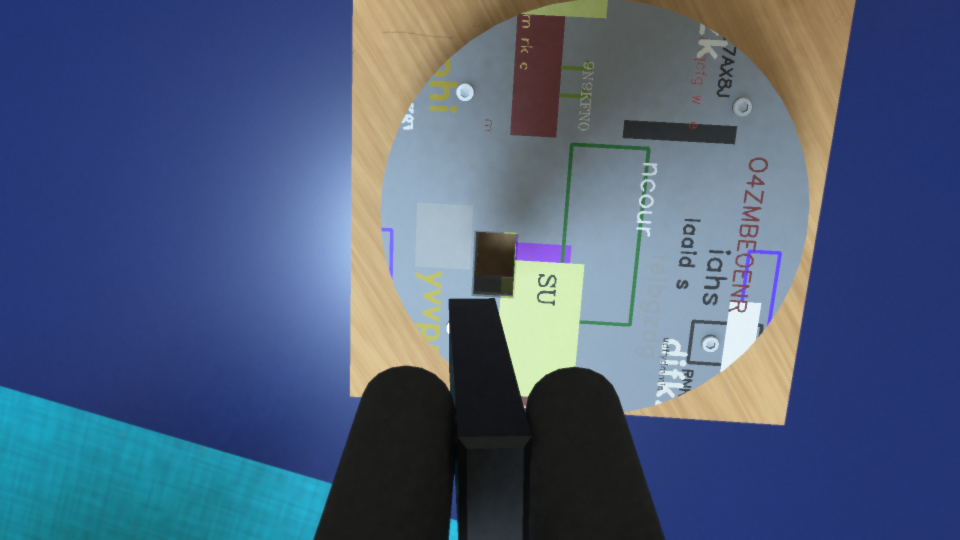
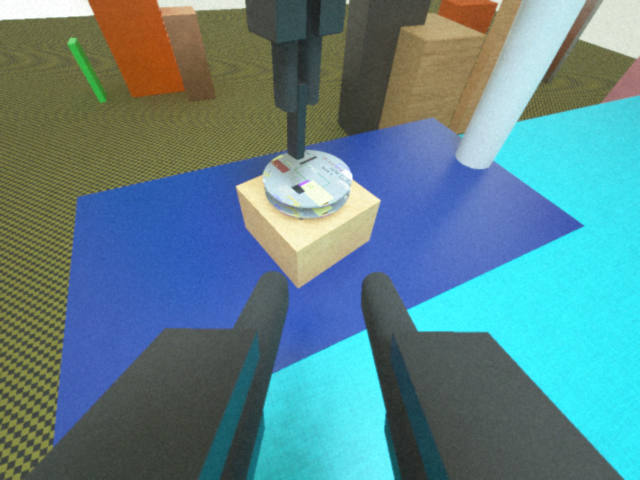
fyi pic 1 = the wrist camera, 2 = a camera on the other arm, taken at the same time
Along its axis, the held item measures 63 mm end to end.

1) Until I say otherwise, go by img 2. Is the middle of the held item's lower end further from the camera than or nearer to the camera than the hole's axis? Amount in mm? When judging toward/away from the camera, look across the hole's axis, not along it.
3.3 mm nearer
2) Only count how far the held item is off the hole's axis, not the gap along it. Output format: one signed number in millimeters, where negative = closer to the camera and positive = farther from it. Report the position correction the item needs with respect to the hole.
3.3
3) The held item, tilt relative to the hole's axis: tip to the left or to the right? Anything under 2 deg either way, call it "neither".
left
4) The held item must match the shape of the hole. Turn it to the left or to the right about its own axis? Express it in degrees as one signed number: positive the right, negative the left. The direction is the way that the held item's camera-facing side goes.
-3
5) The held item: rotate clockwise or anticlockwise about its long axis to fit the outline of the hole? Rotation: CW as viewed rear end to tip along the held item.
clockwise
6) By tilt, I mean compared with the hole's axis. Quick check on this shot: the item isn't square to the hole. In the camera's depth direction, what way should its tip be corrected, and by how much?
Away from the camera, 6°
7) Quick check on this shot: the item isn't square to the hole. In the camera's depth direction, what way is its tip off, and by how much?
Toward the camera, 6°
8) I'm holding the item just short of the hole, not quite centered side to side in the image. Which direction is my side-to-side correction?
Rightward.
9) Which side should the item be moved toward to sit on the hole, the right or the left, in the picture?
right
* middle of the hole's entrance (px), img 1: (494, 264)
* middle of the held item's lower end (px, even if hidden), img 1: (471, 333)
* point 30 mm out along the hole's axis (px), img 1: (490, 306)
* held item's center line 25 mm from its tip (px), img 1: (478, 381)
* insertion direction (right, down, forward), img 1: [0.05, -0.29, 0.96]
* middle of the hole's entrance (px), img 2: (298, 188)
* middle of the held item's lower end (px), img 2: (295, 156)
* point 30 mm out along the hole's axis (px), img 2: (297, 164)
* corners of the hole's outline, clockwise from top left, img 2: (290, 186), (297, 183), (306, 190), (299, 194)
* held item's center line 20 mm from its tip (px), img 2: (296, 135)
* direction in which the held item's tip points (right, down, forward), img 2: [-0.08, 0.71, 0.70]
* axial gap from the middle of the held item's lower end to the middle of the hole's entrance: 41.6 mm
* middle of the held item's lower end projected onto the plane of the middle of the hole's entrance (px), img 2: (296, 190)
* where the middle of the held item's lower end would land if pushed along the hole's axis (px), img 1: (480, 271)
